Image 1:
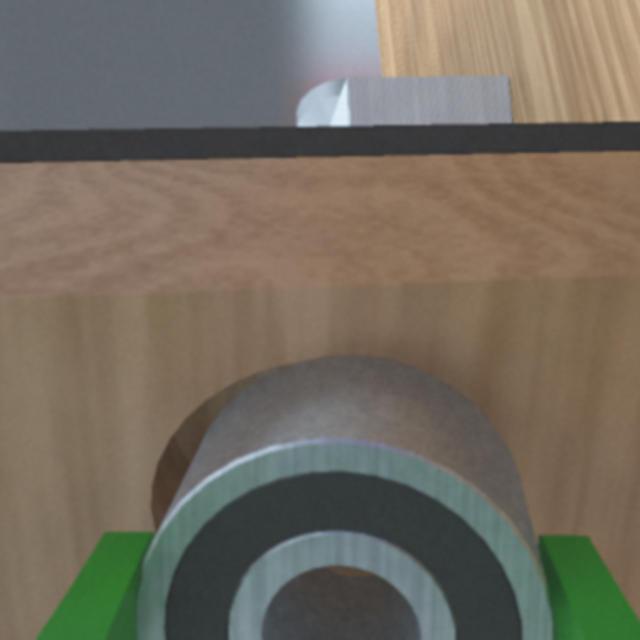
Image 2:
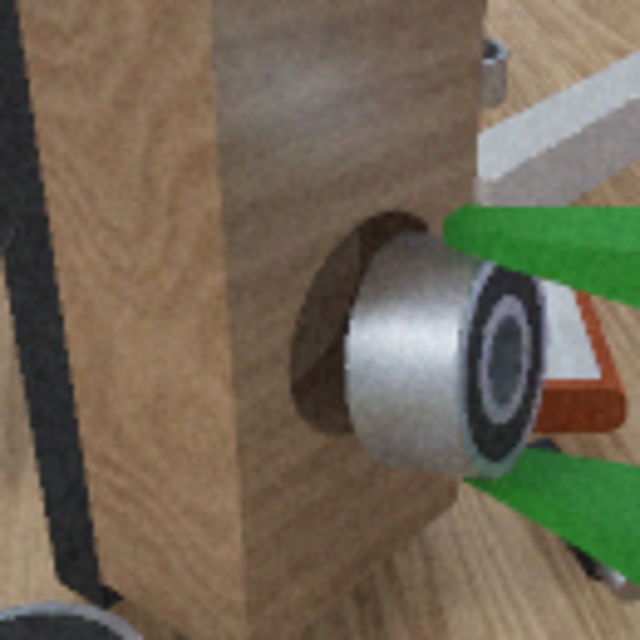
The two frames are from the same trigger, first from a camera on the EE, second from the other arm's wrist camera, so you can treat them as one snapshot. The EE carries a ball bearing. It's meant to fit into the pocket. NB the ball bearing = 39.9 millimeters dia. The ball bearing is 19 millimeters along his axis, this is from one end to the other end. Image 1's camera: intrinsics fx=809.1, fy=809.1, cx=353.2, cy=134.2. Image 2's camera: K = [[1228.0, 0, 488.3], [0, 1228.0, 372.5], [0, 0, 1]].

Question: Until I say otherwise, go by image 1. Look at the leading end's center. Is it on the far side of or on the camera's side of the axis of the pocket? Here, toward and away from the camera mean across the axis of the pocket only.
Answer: Camera's side
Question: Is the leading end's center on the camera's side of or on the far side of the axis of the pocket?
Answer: Camera's side
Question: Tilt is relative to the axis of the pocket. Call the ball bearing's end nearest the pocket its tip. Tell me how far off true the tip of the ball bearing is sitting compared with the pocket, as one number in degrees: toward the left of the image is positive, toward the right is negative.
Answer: -9°
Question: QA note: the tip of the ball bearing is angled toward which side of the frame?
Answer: Right
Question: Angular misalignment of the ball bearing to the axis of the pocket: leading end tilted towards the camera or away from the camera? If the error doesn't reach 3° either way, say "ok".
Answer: Away
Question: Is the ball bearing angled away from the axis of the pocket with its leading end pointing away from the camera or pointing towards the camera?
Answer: Away
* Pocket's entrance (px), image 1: [317, 497]
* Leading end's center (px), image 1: [354, 517]
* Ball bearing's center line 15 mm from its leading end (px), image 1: [344, 609]
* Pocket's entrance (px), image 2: [370, 325]
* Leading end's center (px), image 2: [403, 350]
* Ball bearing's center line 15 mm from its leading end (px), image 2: [484, 358]
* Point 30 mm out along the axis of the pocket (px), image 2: [517, 387]
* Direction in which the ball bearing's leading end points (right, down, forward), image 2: [-0.92, -0.09, 0.38]
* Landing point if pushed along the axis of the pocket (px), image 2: [378, 339]
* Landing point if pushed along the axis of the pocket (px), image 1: [349, 481]
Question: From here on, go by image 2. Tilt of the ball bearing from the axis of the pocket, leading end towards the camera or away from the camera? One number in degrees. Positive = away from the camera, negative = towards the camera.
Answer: -3
